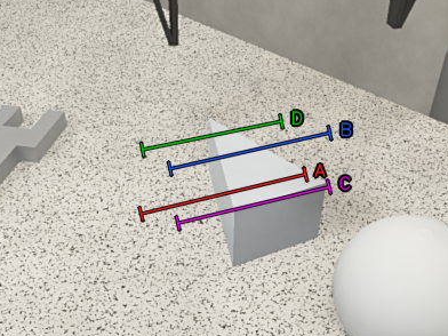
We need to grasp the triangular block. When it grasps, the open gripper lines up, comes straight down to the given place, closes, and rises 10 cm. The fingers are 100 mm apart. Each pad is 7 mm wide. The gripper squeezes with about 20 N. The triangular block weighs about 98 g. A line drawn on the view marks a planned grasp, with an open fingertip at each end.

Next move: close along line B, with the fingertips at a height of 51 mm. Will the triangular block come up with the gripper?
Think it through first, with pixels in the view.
Open fingertips: (170, 168) and (329, 132)
Way in: clear.
Between the pads: nothing. They close 10 mm short of it.
Answer: No
